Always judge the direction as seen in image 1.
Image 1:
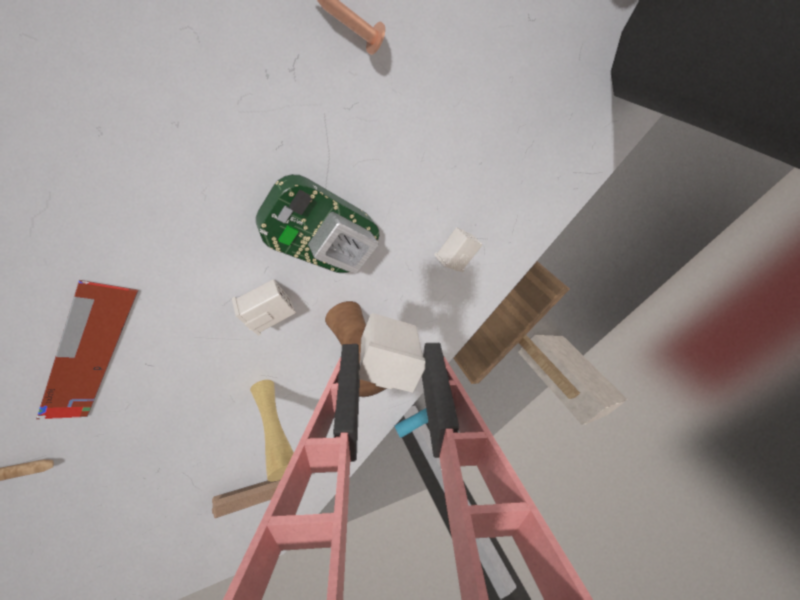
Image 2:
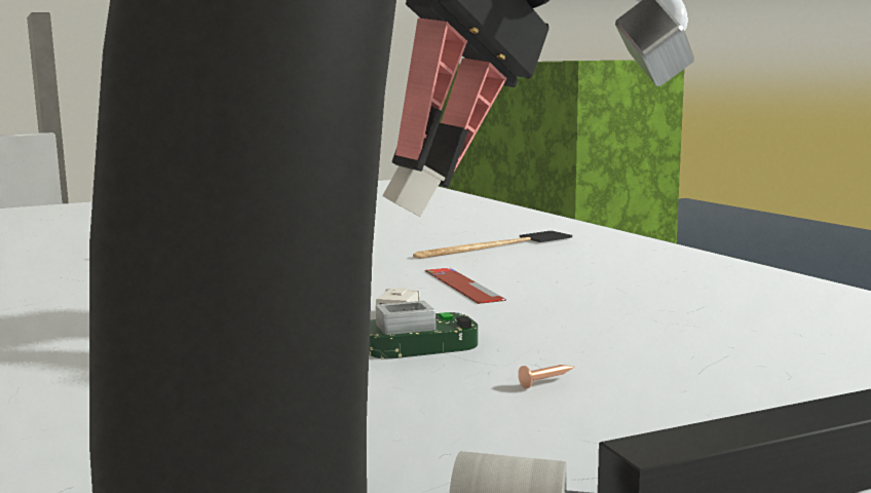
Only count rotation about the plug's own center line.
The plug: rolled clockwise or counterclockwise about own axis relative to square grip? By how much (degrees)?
clockwise, 19°
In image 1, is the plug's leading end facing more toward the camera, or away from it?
away
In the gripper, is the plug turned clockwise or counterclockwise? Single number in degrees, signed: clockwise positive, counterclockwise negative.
19
